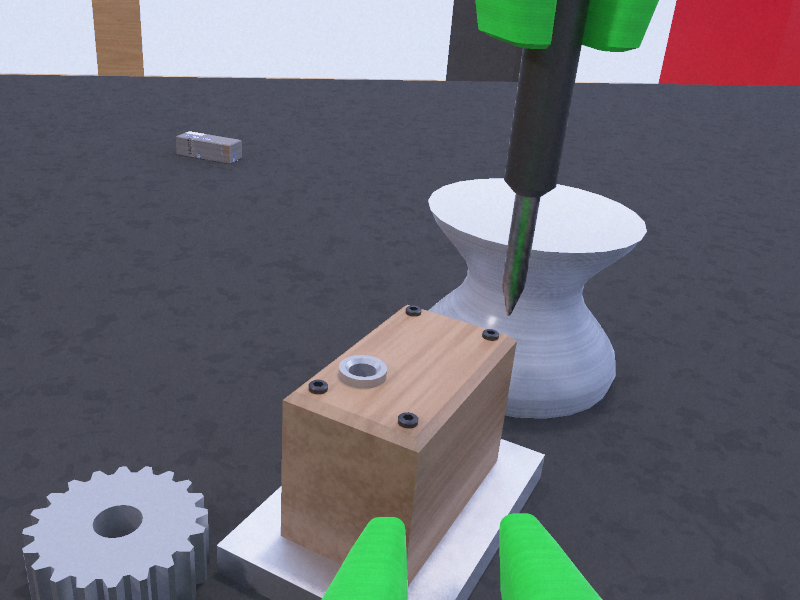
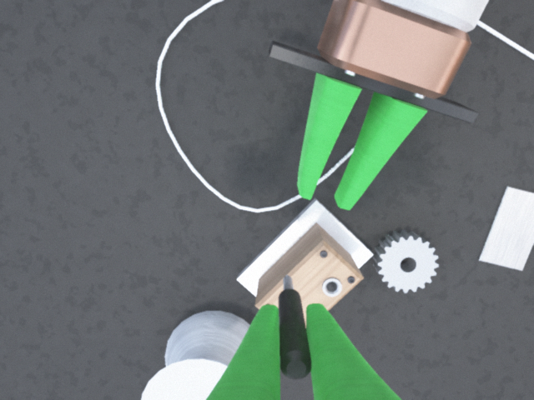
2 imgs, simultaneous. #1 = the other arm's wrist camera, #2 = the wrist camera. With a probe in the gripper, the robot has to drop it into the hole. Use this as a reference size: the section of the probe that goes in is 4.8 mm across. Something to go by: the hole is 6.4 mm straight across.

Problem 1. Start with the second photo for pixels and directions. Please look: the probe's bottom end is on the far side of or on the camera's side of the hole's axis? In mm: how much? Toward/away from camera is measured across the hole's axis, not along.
Camera's side, 20.7 mm
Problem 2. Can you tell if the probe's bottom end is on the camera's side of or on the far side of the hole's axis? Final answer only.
Camera's side
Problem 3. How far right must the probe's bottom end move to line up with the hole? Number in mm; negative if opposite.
22.4
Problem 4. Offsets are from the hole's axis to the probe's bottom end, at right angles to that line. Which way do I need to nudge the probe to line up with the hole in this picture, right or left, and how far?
Right, 22.4 mm
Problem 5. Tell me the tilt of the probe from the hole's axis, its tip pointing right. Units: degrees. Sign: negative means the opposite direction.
-1
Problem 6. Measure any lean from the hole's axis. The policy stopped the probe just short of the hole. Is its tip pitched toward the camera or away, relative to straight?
Its tip is pitched away from the camera.
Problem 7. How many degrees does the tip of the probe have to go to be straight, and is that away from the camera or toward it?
2°, toward the camera
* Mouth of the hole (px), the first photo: (363, 367)
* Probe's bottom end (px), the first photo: (508, 315)
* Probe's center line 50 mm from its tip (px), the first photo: (548, 69)
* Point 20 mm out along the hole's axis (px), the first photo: (368, 287)
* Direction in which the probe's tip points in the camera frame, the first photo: [-0.08, 0.88, 0.47]
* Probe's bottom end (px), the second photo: (287, 275)
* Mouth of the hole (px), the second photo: (332, 287)
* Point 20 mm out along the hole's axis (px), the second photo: (337, 304)
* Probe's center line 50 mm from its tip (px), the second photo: (291, 322)
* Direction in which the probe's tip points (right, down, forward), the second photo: [0.02, -0.16, 0.99]
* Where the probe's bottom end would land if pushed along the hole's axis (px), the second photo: (286, 261)
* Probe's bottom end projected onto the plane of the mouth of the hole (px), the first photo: (496, 394)
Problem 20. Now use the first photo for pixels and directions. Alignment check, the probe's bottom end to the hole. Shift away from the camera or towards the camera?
Away
